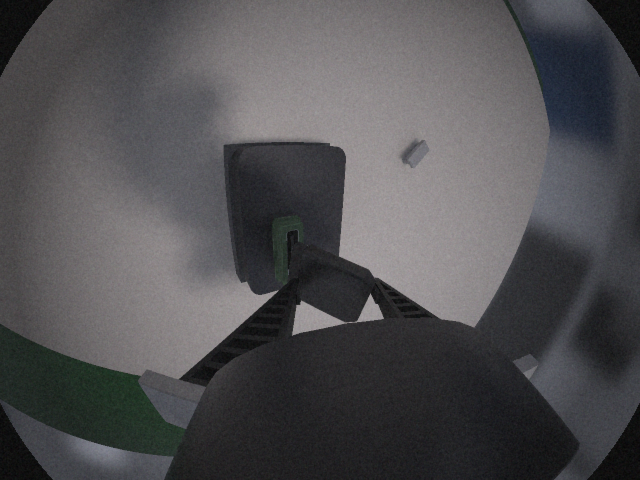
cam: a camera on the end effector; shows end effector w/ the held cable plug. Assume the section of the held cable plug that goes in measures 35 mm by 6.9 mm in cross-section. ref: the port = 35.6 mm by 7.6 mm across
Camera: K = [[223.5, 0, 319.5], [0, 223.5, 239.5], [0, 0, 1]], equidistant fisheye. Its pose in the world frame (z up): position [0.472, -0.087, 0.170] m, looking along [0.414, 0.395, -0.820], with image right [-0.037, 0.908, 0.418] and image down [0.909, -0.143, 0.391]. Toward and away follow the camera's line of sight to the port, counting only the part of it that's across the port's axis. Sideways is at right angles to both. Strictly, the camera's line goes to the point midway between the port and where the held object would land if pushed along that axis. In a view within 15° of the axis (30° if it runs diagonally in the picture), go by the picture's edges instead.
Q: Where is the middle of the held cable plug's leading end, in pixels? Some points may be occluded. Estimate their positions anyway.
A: [291, 266]

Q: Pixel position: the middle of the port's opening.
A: [293, 255]

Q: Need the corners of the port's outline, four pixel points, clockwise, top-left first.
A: [287, 231], [298, 229], [298, 276], [288, 279]

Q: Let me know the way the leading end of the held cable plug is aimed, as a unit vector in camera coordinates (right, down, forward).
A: [-0.88, -0.38, 0.29]

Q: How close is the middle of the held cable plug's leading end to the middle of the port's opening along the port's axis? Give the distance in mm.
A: 11.4 mm

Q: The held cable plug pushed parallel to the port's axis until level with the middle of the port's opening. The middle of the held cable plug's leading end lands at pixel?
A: [284, 258]

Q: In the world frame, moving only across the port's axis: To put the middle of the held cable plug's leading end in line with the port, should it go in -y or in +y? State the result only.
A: +y

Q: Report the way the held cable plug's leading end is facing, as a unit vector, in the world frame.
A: [-0.19, -0.63, -0.76]

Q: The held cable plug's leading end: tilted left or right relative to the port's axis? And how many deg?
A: left, 19°

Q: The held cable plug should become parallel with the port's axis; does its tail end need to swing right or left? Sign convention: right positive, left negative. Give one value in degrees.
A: -19

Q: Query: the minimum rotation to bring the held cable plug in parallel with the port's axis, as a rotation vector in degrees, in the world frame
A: [33, -11, 1]

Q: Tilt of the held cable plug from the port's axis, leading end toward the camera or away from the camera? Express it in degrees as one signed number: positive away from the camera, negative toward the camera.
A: -29

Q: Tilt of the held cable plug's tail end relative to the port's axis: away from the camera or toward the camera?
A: away

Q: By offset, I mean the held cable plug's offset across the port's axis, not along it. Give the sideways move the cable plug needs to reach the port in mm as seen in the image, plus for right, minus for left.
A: +5.4 mm

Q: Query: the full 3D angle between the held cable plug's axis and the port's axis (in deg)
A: 35°
